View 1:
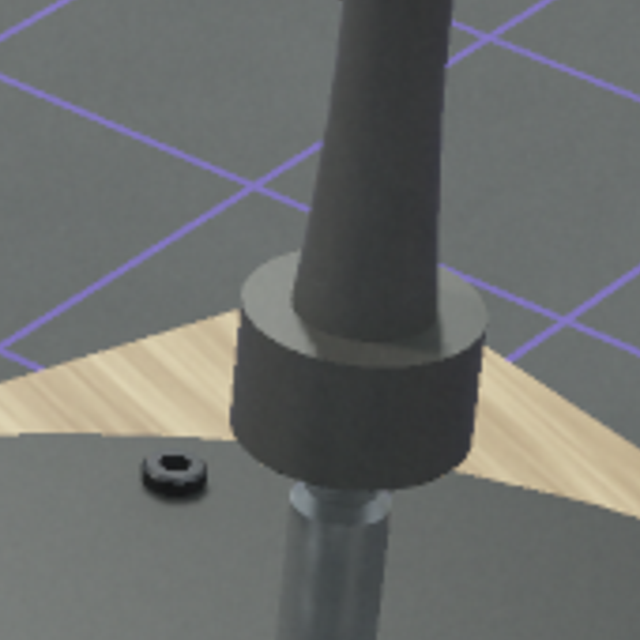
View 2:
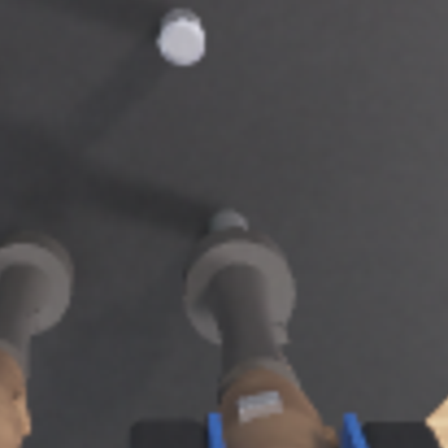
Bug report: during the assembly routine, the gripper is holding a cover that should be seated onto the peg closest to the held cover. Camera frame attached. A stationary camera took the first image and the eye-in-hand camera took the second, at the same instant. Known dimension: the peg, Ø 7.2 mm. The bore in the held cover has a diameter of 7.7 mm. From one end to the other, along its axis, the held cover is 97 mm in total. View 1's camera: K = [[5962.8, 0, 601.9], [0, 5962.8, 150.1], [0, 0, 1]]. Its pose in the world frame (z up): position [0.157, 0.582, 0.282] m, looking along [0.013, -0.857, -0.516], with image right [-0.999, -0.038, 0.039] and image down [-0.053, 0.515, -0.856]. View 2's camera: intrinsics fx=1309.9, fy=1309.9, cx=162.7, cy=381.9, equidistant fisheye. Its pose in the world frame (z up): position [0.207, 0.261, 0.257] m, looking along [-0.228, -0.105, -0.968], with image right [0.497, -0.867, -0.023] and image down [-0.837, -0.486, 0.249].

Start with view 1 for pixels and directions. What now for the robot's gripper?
It's lined up and straight, so slide it straight on.
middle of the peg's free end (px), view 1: (342, 487)
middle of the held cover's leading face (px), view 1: (350, 431)
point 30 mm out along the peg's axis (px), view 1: (383, 106)
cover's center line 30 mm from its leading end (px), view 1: (393, 46)
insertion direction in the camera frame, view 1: [-0.11, 0.88, 0.46]
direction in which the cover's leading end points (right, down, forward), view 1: [-0.11, 0.88, 0.46]
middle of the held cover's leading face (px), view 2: (235, 277)
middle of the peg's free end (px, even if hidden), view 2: (235, 269)
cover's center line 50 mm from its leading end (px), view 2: (257, 386)
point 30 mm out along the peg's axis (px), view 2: (246, 325)
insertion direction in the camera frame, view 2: [0.00, -0.34, 0.94]
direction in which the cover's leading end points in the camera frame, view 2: [0.00, -0.34, 0.94]
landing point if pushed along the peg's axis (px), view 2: (234, 270)
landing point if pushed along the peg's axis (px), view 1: (344, 488)
